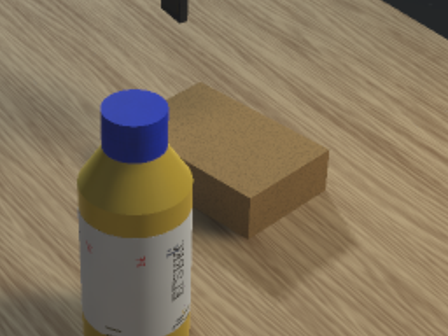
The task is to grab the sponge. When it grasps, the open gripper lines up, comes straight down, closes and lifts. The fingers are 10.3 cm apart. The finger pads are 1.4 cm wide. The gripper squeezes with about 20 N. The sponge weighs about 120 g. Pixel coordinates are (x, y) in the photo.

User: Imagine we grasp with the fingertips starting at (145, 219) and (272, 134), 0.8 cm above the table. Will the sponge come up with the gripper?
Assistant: Yes.
